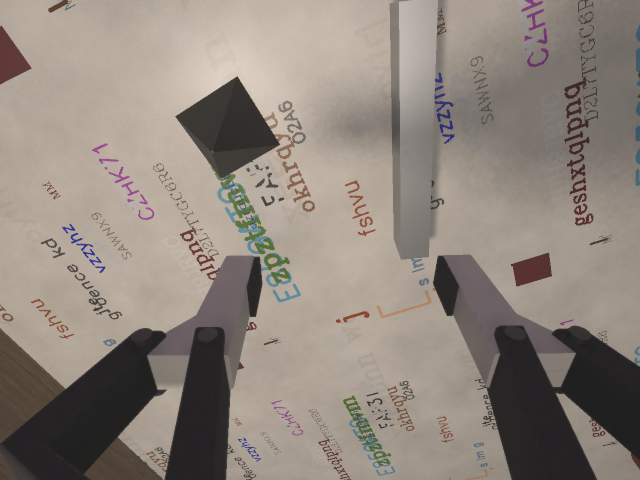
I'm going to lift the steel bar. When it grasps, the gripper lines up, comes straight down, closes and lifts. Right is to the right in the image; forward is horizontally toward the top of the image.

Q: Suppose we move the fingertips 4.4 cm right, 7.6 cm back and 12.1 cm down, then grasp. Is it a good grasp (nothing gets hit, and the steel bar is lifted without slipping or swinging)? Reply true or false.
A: false

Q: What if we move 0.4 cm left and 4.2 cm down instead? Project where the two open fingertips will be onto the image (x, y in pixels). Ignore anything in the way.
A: (265, 213) and (400, 213)

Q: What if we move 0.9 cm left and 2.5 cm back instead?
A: (241, 327) and (398, 327)

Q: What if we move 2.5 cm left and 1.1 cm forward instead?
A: (177, 241) and (359, 240)

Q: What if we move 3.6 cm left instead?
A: (150, 270) and (324, 269)
